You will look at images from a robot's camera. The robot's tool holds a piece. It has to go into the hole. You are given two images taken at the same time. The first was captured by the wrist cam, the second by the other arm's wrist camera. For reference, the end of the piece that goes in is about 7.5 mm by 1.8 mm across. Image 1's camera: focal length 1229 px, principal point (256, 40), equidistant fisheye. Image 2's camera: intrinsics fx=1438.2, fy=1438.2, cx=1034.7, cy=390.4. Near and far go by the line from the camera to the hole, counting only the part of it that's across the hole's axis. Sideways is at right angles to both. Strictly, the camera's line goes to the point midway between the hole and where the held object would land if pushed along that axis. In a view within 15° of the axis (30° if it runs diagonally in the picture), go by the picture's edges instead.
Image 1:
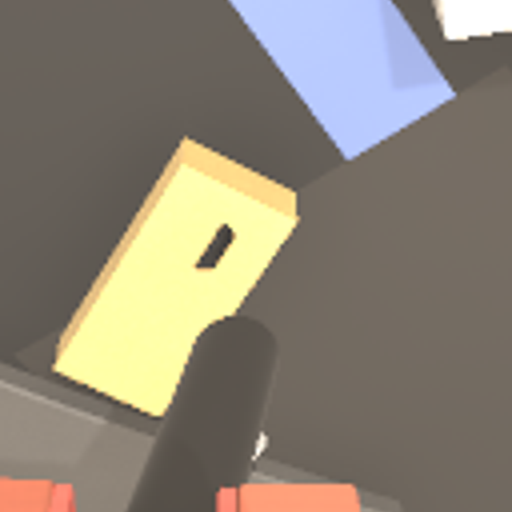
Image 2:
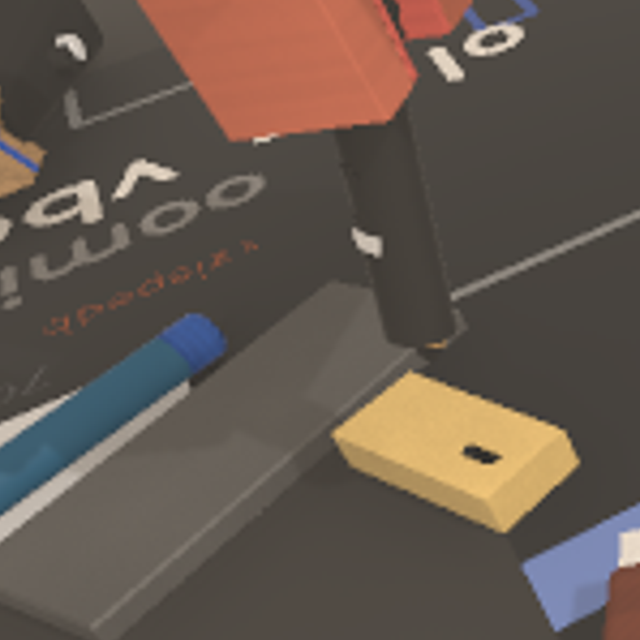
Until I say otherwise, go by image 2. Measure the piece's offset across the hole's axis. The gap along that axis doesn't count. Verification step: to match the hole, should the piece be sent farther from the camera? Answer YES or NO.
YES
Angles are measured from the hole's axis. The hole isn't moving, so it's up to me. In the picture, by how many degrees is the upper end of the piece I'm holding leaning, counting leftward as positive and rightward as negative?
-12°
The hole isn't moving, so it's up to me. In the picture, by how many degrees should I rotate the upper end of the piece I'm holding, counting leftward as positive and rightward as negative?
12°
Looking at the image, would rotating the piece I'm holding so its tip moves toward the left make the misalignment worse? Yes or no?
Yes
